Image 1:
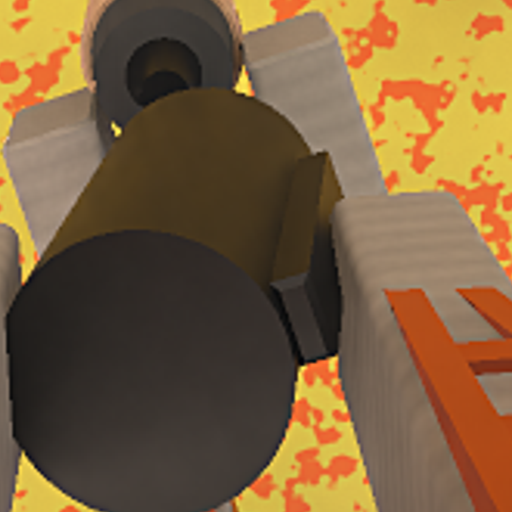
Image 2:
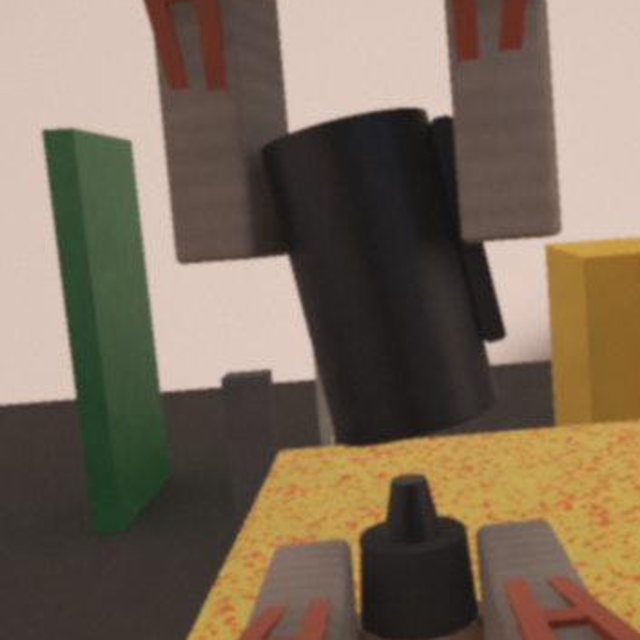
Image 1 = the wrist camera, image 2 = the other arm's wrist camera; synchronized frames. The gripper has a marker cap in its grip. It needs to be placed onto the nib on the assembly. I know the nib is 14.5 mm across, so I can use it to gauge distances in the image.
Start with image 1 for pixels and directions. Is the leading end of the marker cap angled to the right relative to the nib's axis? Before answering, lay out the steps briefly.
Leading end at (211, 195)
30 mm back along its center line: (151, 357)
If it were straight, that would be at (232, 349)
The difference has a component of 81.9 px to the left
At about 15.87 px/mm, that's 81.9 / 15.87 = 5.2 mm
Its rear end leans asin(5.2 / 30) = 10° that way, so its leading end points to the right
Answer: Yes

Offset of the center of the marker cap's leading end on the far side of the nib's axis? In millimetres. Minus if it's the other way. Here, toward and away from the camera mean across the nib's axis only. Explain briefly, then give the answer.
Image 1: leading end at (211, 195), nib at (164, 94)
Image 2: leading end at (418, 420), nib at (408, 478)
Let g be the gap along the axis, d the offset away from image 1's camera, and s the offset to the right in image 1
s ≈ 3.2 mm
In image 1 it looks 8.6 mm out along the axis: 0.25 g + 0.97 d - 0.05 s = 8.6
In image 2 it looks 6.2 mm out along the axis: 0.96 g - 0.27 d - 0.06 s = 6.2
Solving: g = 8.6 mm, d = 6.8 mm
Answer: 6.8
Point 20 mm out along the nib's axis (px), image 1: (167, 161)
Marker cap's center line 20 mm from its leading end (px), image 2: (373, 245)
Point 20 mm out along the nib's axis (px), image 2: (395, 313)
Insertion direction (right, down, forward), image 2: [0.08, 0.99, 0.08]
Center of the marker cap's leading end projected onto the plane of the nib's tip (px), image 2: (424, 495)
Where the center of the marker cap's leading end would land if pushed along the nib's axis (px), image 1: (207, 164)

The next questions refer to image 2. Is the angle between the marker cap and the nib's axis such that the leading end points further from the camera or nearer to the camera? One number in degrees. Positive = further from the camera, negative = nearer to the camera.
-2

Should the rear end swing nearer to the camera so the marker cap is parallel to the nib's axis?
Yes
